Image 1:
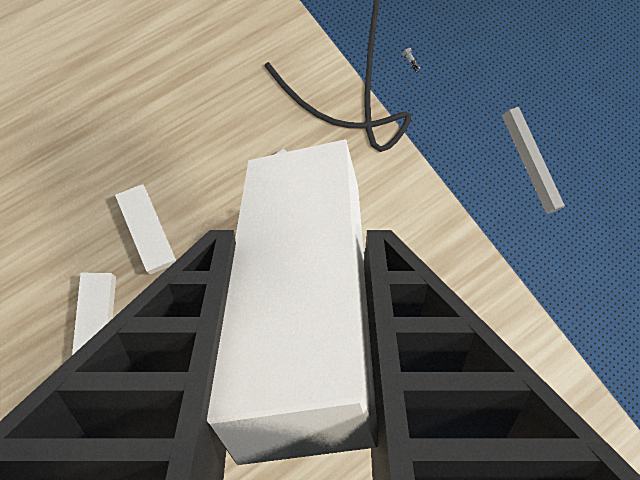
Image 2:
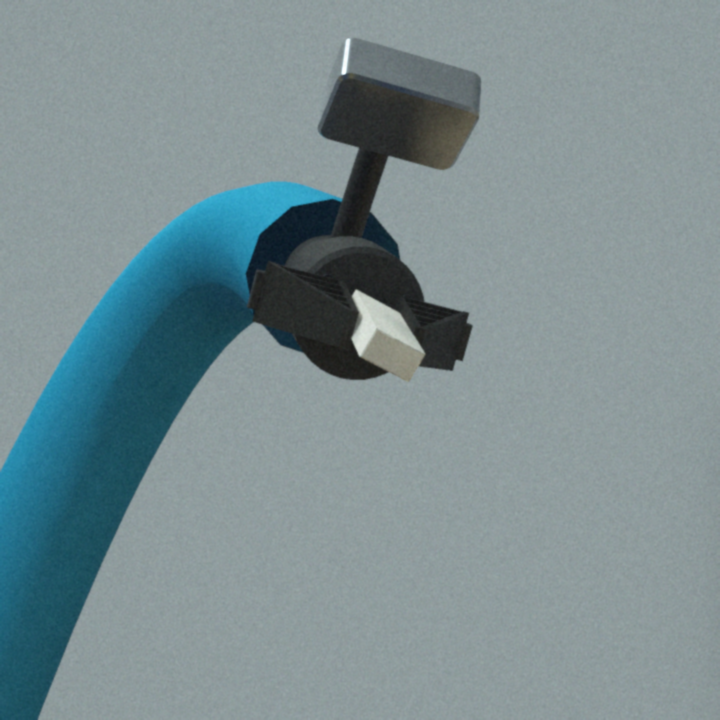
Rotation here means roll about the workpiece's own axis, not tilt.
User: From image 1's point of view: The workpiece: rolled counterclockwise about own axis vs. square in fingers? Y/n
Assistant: Yes
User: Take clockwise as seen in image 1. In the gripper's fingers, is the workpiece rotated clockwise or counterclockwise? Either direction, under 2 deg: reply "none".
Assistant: Counterclockwise
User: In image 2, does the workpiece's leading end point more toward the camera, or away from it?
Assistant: Toward
